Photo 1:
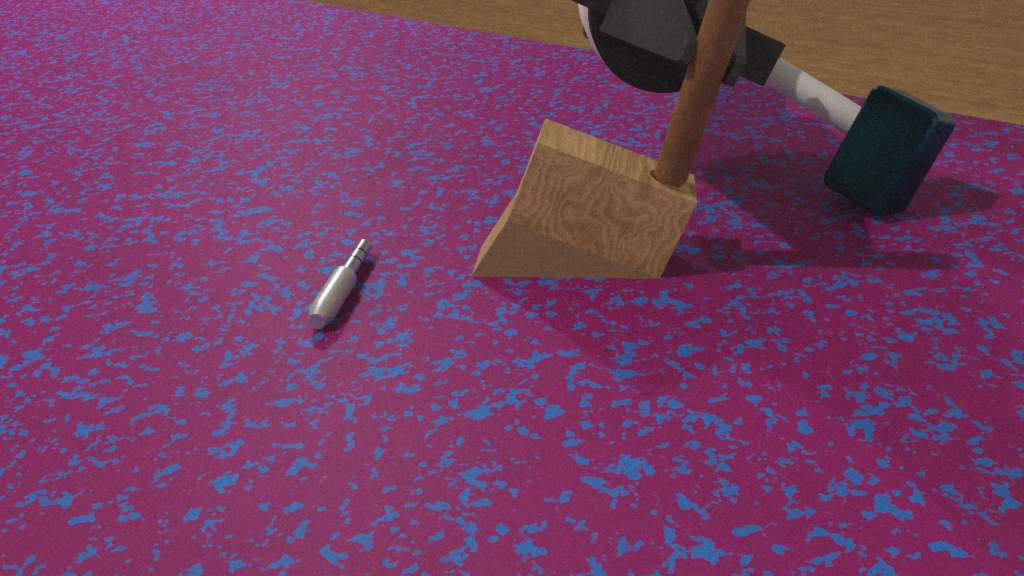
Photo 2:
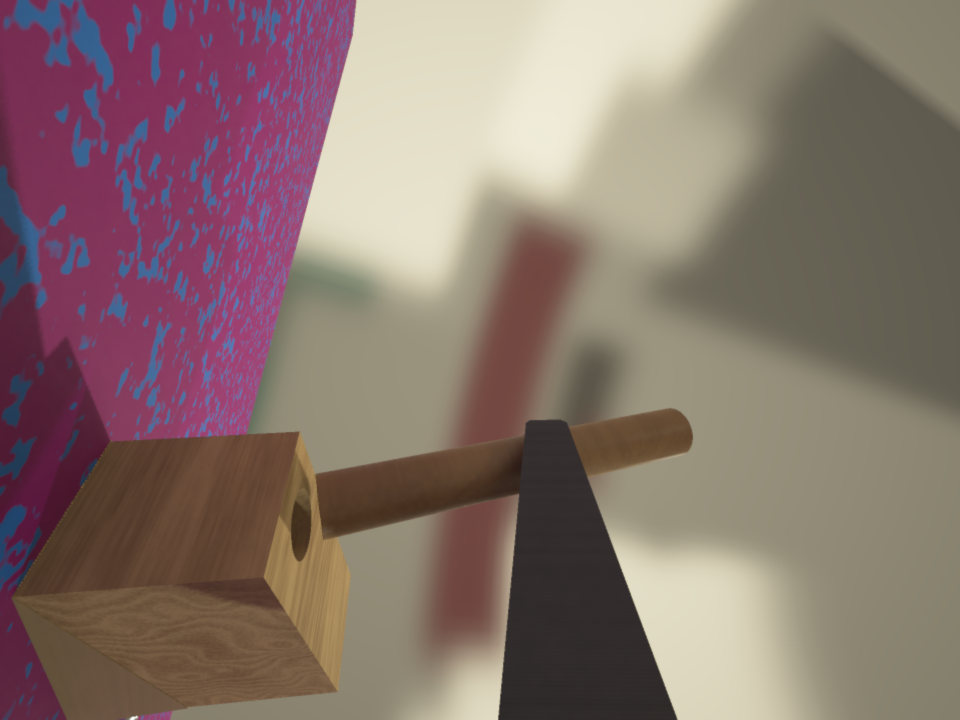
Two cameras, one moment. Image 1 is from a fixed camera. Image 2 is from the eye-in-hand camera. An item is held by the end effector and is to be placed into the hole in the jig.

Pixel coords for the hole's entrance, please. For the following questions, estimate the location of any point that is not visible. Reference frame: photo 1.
(665, 178)
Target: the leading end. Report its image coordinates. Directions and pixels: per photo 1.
(670, 175)
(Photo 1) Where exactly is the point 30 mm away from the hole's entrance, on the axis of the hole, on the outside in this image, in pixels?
(698, 109)
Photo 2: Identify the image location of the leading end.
(319, 506)
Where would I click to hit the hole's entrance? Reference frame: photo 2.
(302, 524)
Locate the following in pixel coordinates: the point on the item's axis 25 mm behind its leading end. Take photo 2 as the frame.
(438, 481)
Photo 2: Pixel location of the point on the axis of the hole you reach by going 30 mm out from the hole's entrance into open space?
(455, 513)
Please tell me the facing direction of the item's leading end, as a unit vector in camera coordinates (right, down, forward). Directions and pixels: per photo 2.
[-0.92, 0.11, -0.37]
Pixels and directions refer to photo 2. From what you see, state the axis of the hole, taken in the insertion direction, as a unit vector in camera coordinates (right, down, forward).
[-1.00, 0.04, -0.09]
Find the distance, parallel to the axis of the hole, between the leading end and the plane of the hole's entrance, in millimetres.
3.0 mm
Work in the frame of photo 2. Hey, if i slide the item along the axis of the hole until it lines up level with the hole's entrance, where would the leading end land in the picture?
(304, 507)
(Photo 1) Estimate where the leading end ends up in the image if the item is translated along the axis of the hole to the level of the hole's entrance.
(667, 182)
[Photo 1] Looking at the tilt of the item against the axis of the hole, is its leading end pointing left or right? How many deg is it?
Right, 5.4 degrees
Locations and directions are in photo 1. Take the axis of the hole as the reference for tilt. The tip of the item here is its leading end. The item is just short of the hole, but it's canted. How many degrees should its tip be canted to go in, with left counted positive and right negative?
+5.4°
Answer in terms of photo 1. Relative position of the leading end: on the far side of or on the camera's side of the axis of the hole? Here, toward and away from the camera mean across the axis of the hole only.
Camera's side
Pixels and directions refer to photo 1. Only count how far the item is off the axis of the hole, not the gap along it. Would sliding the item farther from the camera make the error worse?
No
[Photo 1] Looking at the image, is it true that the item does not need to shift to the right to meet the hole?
Yes
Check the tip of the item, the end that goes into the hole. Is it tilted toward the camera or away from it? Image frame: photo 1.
Away from it
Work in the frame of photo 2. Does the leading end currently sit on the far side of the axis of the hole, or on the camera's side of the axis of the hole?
Far side
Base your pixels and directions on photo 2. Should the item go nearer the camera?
Yes
